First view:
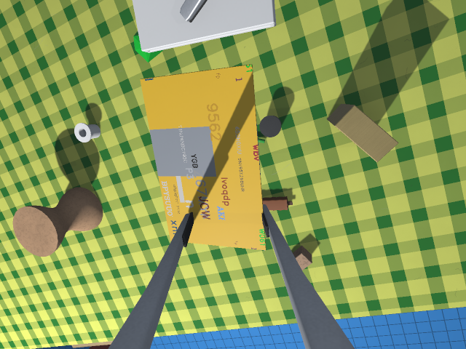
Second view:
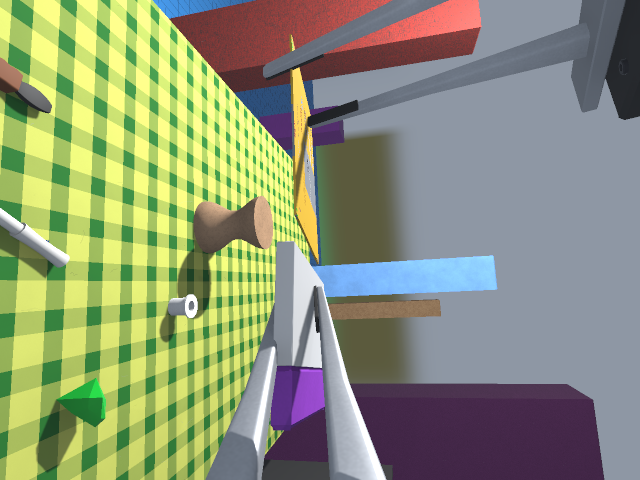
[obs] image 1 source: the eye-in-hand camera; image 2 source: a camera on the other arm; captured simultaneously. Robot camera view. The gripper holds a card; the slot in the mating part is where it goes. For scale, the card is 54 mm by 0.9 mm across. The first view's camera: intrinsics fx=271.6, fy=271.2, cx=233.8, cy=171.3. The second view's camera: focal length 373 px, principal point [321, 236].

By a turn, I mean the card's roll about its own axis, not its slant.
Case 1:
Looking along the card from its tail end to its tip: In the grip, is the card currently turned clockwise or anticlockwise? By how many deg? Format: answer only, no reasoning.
20 degrees anticlockwise
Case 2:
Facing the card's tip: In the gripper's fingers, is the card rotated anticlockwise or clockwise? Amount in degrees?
20 degrees clockwise
